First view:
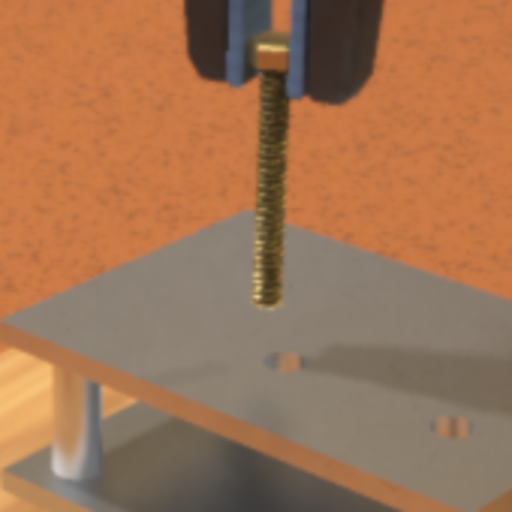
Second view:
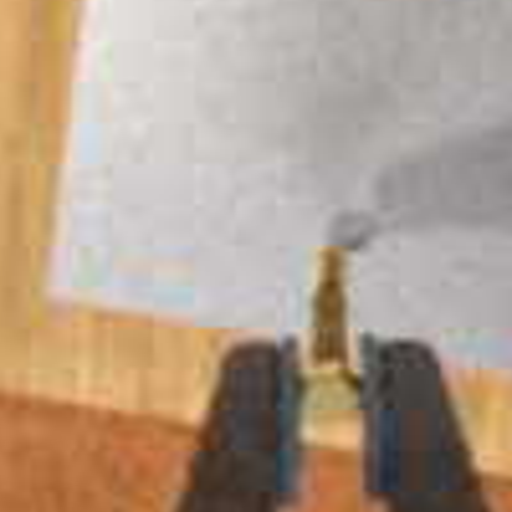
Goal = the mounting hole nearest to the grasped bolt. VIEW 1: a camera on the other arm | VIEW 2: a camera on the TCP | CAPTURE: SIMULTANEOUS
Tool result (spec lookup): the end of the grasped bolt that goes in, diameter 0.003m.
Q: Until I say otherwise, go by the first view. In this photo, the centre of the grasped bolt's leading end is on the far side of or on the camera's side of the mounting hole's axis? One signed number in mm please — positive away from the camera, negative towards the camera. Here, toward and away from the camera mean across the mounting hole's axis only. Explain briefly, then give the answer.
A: The first view: tip at [267, 303], mounting hole at [285, 362]
The second view: tip at [328, 259], mounting hole at [351, 231]
Let g be the gap along the axis, d the offset away from the first view's camera, and s the offset to the right in the first view
s ≈ -1.9 mm
In the first view it looks 5.5 mm out along the axis: 0.9 g + 0.44 d = 5.5
In the second view it looks 2.3 mm out along the axis: 0.41 g - 0.83 d - 0.37 s = 2.3
Solving: g = 5.7 mm, d = 0.9 mm
Answer: 0.9
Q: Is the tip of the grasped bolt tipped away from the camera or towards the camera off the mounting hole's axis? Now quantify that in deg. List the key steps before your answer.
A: Tip at [267, 303]
20 mm back along its center line: [274, 102]
If it were straight, that would be at [274, 102]
The difference has a component of 0.0 px towards the camera
At about 3.9 px/mm, that's 0.0 / 3.9 = 0.0 mm
Its tail end leans asin(0.0 / 20) = 0° that way
Answer: 0°
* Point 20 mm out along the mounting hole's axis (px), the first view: [293, 165]
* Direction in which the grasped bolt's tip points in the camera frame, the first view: [0.01, 0.88, 0.48]
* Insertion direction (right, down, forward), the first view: [0.01, 0.88, 0.48]
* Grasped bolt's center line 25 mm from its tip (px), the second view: [330, 397]
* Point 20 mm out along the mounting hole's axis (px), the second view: [355, 332]
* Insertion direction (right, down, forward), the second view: [-0.02, -0.50, 0.87]
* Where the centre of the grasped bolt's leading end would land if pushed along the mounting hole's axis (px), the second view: [328, 232]
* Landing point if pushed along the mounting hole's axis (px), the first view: [265, 357]
